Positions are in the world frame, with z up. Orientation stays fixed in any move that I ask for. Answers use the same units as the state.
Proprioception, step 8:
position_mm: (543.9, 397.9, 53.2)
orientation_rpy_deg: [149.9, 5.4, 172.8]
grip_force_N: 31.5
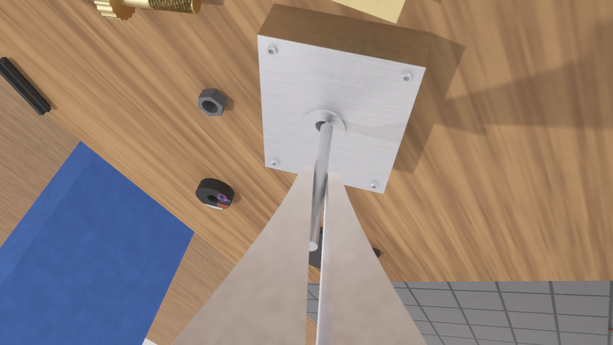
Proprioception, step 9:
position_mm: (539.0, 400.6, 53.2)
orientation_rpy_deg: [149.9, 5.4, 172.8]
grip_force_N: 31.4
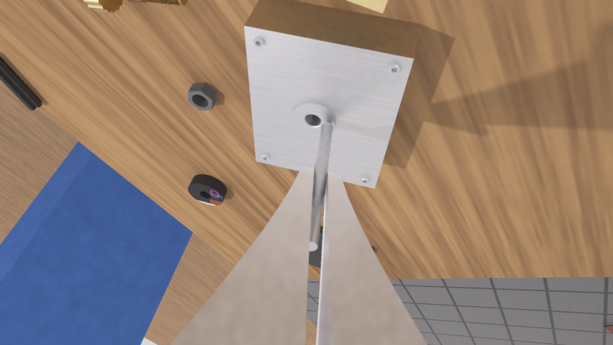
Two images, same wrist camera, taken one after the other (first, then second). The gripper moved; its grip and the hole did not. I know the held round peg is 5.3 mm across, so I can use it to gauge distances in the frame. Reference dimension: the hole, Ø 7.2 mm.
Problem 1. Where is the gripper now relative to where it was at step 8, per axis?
(-4.9, 2.7, 0.0)
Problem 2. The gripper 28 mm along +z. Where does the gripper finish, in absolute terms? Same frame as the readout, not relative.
(539.0, 400.6, 81.2)
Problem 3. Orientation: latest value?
[149.9, 5.4, 172.8]
